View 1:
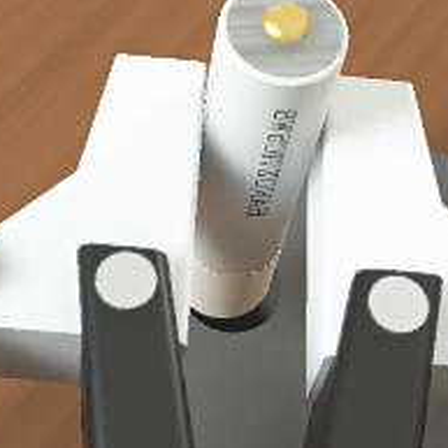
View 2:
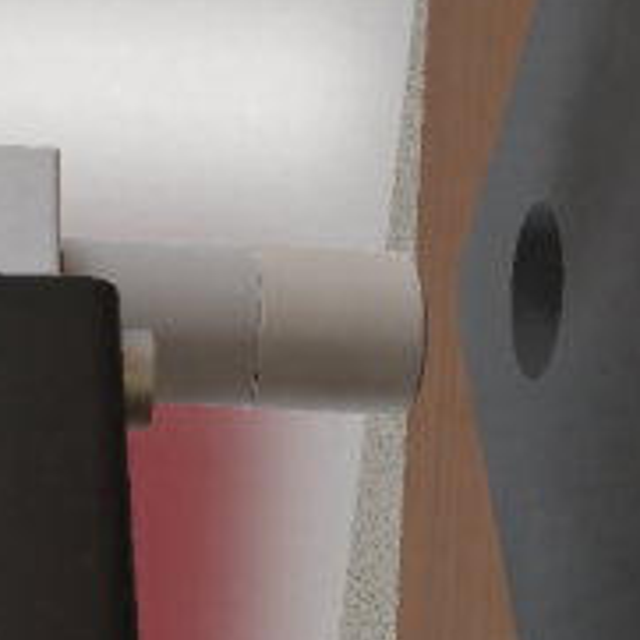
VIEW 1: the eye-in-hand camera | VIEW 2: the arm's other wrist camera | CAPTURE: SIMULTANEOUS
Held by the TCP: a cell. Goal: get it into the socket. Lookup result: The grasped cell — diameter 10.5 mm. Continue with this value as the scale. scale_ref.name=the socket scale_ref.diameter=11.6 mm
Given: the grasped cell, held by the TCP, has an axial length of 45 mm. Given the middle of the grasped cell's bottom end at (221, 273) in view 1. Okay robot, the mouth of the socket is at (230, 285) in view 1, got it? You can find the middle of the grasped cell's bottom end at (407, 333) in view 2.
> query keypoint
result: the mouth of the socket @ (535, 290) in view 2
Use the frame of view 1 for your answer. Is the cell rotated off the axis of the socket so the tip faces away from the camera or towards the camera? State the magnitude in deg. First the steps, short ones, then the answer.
If it were straight, the cell would be seen about 29° from end-on
It's seen about 27° from end-on
Its rear end leans 29 - 27 = 2° towards the camera, so its tip points away from the camera
Answer: away, 2 deg
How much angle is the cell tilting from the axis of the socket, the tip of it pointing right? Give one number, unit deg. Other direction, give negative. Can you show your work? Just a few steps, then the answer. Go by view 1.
Tip at (221, 273)
30 mm back along its center line: (260, 122)
If it were straight, that would be at (254, 110)
The difference has a component of 8.0 px right
At about 11.31 px/mm, that's 8.0 / 11.31 = 0.7 mm
Its rear end leans asin(0.7 / 30) = 1° that way, so its tip points left
Answer: -1
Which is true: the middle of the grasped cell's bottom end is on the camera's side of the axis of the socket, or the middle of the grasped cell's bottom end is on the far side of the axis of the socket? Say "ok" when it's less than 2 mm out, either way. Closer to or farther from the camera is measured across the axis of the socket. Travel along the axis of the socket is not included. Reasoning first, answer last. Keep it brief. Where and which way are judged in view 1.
View 1: tip at (221, 273), socket at (230, 285)
View 2: tip at (407, 333), socket at (535, 290)
Let g be the gap along the axis, d the offset away from view 1's camera, and s the offset to the right in view 1
s ≈ -1.3 mm
In view 1 it looks 1.0 mm out along the axis: 0.48 g + 0.88 d + 0.01 s = 1.0
In view 2 it looks 7.6 mm out along the axis: 0.96 g + 0.12 d - 0.25 s = 7.6
Solving: g = 8.0 mm, d = -3.2 mm
Answer: camera's side
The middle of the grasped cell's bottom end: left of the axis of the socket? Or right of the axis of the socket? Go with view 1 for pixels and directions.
left
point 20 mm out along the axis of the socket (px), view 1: (251, 191)
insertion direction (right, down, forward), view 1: [-0.10, 0.65, 0.75]
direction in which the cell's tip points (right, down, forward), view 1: [-0.12, 0.61, 0.78]
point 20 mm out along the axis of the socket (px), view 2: (222, 266)
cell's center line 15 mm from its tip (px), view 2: (174, 321)
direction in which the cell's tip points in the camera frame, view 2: [1.00, 0.05, -0.03]
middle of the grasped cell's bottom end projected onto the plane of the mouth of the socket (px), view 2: (533, 343)
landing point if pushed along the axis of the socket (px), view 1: (214, 307)
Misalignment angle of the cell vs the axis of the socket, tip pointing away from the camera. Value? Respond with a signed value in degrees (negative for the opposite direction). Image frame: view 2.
2
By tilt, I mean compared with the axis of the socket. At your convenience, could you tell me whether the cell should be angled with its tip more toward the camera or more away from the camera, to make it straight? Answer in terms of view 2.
Toward
